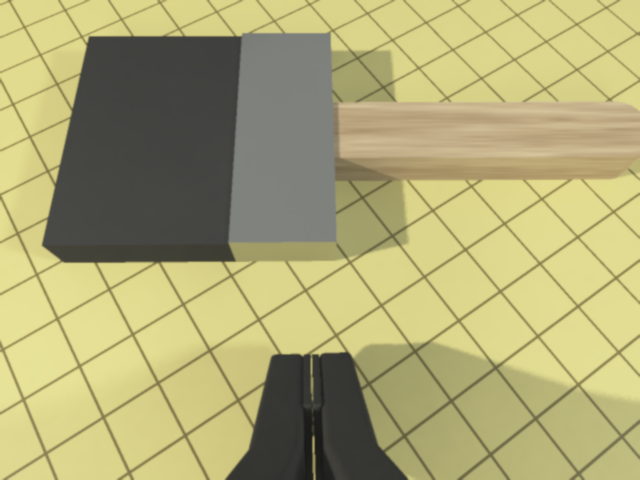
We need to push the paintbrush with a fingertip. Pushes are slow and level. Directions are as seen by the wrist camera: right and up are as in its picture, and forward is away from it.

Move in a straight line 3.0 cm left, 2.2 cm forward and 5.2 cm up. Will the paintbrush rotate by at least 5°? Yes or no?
Yes

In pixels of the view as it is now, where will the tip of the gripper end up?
[201, 172]

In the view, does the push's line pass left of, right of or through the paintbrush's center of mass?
Left of it
